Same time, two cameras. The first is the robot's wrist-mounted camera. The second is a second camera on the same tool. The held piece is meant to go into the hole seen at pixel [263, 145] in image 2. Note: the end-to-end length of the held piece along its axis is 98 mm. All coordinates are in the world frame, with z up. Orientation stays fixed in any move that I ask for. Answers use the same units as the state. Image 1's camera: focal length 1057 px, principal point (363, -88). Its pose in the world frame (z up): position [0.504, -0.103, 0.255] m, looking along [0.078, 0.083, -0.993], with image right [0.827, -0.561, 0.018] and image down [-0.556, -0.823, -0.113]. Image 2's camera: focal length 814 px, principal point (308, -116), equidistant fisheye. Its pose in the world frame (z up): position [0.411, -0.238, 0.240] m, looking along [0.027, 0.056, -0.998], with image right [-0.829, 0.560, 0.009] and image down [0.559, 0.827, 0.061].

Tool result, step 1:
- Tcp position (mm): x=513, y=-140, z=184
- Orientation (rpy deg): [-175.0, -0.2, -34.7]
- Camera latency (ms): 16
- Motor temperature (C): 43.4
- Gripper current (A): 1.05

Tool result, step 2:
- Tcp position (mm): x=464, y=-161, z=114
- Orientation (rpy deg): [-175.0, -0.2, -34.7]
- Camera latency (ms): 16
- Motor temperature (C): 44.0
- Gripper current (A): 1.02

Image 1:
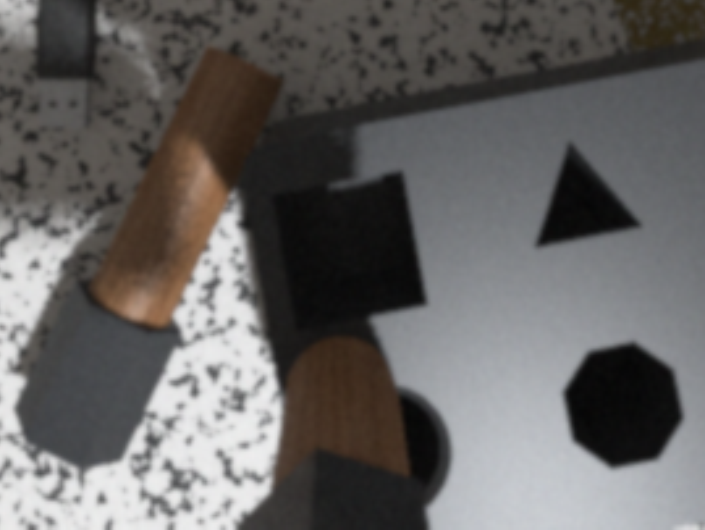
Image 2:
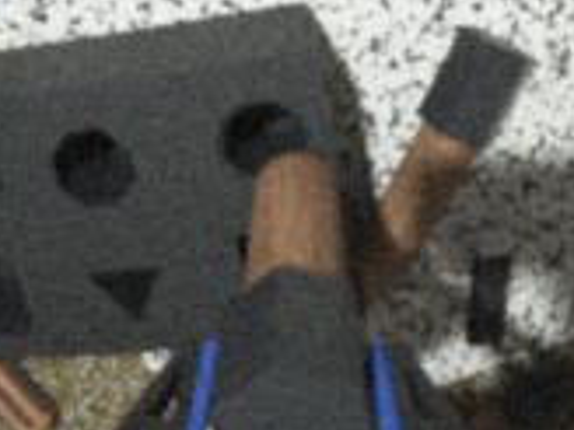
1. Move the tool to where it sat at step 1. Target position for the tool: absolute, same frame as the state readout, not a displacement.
x=513, y=-140, z=184
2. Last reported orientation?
[-175.0, -0.2, -34.7]
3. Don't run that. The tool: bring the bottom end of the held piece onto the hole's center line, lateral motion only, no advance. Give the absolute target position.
x=465, y=-176, z=114
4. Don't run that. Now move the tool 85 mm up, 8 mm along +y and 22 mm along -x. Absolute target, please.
x=442, y=-153, z=199
